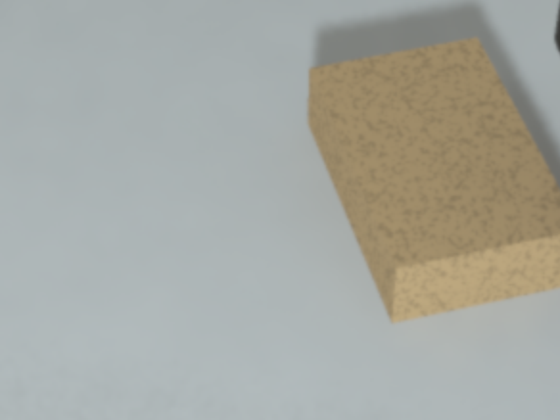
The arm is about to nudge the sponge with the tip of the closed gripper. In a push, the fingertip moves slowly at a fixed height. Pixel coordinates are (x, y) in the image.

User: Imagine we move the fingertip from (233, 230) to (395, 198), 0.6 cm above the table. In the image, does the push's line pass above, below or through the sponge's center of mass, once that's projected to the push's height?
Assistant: Through it

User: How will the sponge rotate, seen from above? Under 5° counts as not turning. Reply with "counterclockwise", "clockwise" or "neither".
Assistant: neither
